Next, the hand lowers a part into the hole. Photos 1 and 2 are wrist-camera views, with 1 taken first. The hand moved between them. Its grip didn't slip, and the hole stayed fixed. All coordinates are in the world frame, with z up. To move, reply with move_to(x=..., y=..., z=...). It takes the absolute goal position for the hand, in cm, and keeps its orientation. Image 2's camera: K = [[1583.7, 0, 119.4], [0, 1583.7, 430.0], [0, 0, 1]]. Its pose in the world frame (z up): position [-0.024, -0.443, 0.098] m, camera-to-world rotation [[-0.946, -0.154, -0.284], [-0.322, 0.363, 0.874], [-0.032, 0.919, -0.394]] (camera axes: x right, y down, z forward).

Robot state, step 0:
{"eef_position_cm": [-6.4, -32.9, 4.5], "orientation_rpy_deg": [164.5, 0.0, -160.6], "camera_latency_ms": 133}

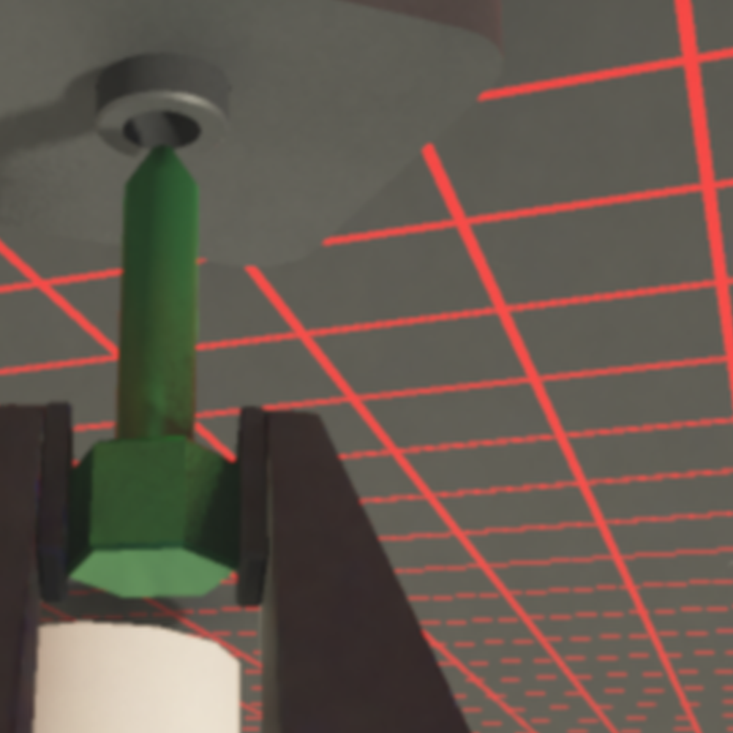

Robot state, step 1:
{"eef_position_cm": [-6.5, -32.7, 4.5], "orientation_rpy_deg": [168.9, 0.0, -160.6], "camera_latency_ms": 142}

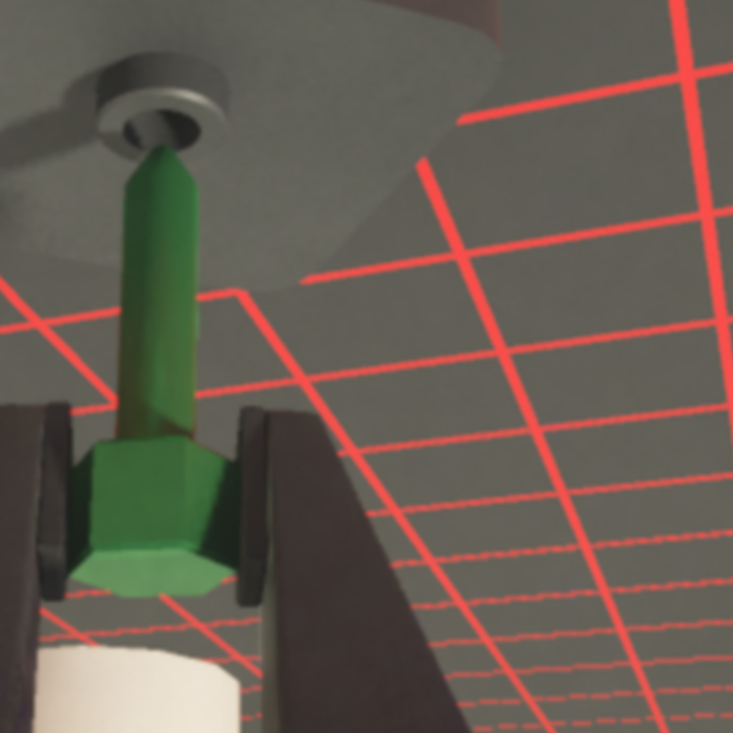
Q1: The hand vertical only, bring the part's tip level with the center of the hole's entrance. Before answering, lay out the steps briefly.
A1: Now at [-6.5, -32.7, 4.5]
Move by [0.0, 0.0, -0.2]
x: -6.5 + 0.0 = -6.5
y: -32.7 + 0.0 = -32.7
z: 4.5 - 0.2 = 4.3
=> move_to(x=-6.5, y=-32.7, z=4.3)

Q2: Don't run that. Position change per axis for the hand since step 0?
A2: [-0.1, 0.2, 0.0]
